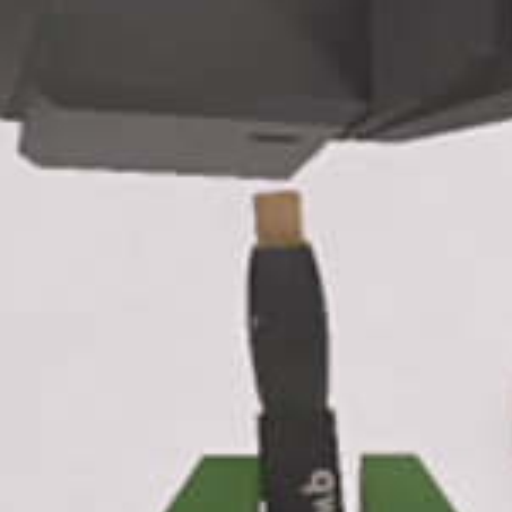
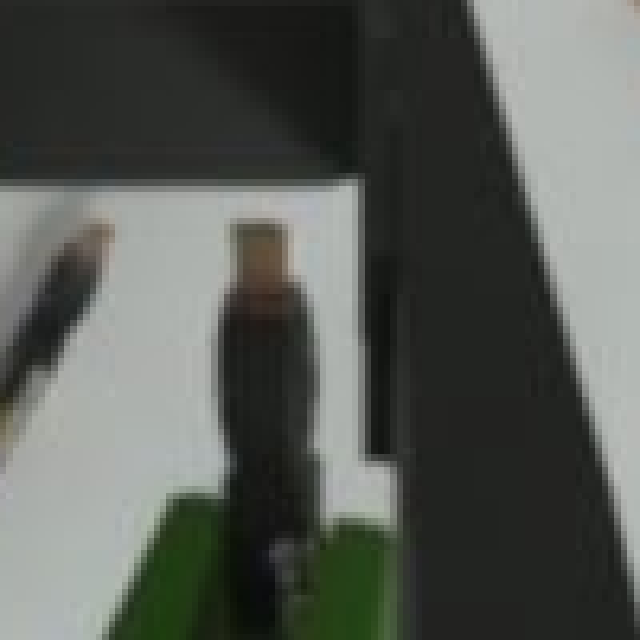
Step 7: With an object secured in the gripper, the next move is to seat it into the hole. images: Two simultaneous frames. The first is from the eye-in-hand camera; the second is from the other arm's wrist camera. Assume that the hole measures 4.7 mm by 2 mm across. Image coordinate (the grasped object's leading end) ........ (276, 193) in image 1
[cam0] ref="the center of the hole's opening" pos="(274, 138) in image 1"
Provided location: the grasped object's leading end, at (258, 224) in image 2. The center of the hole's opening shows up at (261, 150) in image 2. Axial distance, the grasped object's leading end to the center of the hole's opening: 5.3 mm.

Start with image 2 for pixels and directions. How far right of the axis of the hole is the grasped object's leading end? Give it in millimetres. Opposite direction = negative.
0
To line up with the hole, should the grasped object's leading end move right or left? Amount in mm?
0 mm
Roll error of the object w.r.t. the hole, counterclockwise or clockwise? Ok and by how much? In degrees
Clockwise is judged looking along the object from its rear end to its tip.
Can't tell exactly from this view: probably between 10° clockwise and 35° counterclockwise. I'd look again from closer, or from another side.
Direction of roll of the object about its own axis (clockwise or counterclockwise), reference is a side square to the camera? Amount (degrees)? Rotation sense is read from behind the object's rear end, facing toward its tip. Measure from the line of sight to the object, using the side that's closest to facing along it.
Unclear from this view: probably between 2° counterclockwise and 52° counterclockwise. I'd look again from closer, or from another side.
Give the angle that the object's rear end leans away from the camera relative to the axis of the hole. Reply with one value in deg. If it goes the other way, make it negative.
-10
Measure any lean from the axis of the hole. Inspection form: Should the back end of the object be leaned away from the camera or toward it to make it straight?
The back end should be leaned 10° away from the camera.
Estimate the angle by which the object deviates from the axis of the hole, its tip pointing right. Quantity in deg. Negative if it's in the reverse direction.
-2
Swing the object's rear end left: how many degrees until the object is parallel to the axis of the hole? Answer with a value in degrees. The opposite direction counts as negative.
2
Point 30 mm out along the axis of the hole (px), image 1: (274, 488)
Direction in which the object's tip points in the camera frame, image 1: [-0.09, -0.95, 0.30]
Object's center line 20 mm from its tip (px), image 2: (272, 471)
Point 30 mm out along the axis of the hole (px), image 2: (265, 482)
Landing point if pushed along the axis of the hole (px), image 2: (257, 162)
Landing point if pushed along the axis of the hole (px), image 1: (276, 133)
